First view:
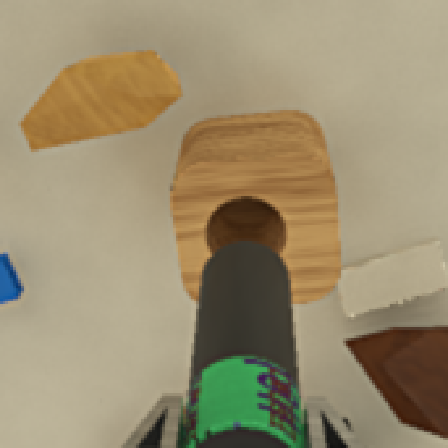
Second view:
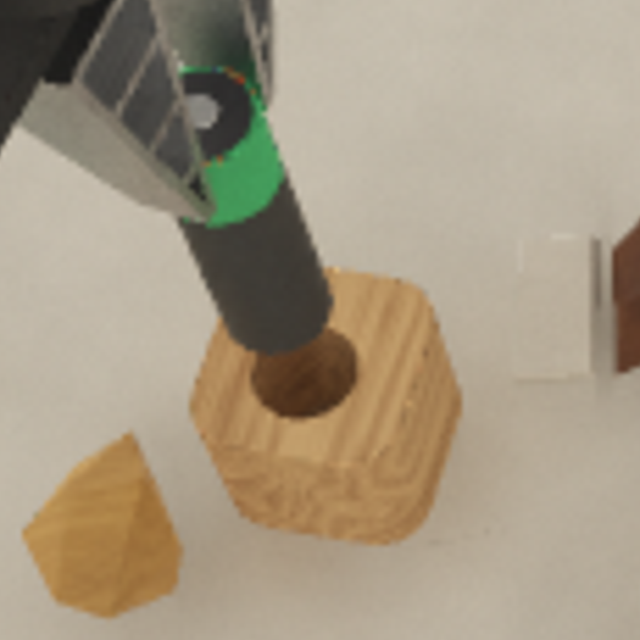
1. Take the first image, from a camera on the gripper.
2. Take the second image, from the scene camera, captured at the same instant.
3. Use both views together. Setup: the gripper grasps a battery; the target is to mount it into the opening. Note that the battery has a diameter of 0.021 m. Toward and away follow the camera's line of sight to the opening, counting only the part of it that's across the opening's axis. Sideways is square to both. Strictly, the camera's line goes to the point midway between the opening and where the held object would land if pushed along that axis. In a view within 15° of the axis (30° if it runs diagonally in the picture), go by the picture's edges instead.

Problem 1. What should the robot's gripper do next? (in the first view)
It's lined up and straight, so guide it straight in.
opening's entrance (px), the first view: (246, 235)
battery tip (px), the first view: (245, 281)
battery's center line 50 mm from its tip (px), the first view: (243, 404)
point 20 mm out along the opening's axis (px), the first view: (245, 268)
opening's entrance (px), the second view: (305, 371)
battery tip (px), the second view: (278, 307)
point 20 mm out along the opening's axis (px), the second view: (285, 325)
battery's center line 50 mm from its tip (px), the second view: (223, 175)
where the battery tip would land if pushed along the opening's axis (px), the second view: (305, 371)
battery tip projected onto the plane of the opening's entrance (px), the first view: (245, 234)
